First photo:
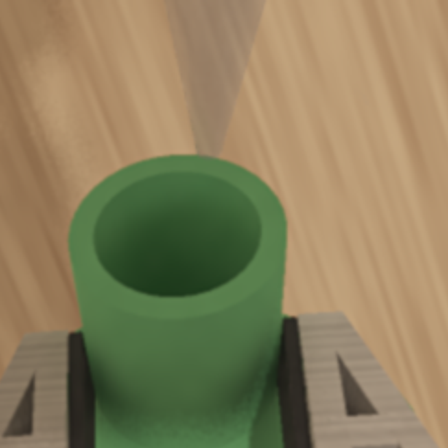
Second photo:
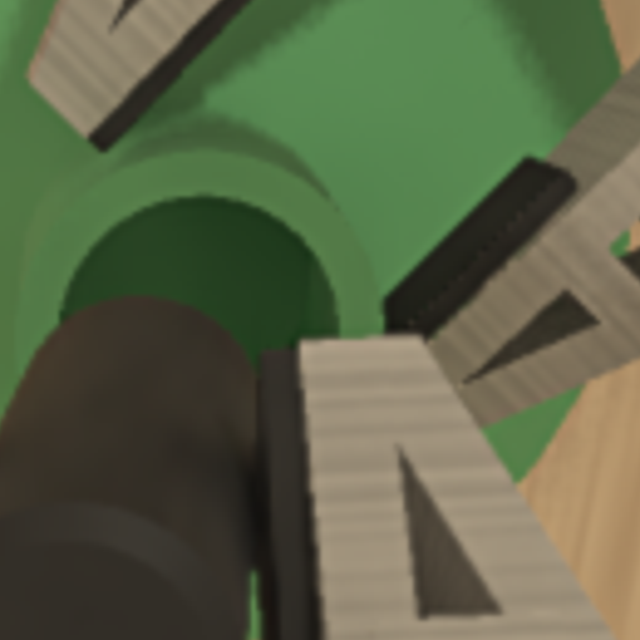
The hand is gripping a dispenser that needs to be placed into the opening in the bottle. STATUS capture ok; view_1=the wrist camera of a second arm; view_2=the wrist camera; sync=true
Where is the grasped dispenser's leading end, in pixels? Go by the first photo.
(208, 151)
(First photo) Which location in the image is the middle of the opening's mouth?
(176, 232)
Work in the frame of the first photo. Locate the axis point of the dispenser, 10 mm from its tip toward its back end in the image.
(213, 46)
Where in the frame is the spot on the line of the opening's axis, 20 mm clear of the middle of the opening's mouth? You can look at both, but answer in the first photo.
(166, 50)
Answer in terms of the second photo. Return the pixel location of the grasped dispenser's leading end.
(163, 328)
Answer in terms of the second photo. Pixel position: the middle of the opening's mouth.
(198, 338)
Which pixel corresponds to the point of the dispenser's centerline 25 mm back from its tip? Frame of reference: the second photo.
(136, 429)
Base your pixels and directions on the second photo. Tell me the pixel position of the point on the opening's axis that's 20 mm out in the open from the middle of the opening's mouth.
(214, 408)
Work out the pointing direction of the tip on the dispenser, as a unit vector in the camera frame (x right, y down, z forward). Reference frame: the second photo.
[0.14, -0.35, 0.93]
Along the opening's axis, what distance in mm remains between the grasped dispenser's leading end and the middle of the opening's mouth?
10 mm
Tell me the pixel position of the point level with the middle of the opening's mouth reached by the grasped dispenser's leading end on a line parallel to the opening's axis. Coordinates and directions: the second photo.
(158, 299)
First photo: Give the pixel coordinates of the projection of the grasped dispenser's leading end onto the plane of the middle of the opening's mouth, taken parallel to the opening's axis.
(210, 229)
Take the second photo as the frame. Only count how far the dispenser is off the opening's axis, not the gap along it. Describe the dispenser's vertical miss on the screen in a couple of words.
Too far up
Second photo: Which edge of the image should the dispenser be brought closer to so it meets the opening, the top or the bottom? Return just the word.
bottom
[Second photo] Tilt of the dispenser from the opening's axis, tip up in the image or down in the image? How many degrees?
1° up
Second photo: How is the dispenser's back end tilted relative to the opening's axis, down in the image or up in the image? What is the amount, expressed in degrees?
1° down
